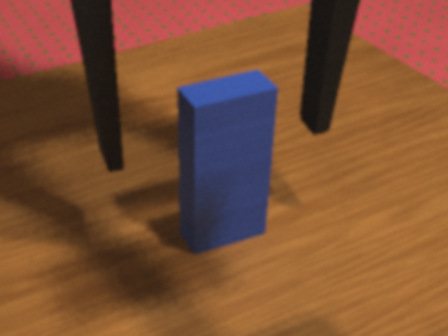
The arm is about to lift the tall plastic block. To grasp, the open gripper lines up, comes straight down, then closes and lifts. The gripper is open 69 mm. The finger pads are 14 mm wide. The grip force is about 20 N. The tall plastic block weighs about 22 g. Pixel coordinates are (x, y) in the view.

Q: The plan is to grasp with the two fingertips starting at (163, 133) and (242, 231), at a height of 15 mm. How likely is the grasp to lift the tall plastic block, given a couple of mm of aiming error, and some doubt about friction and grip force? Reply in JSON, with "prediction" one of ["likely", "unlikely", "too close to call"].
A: {"prediction": "likely"}
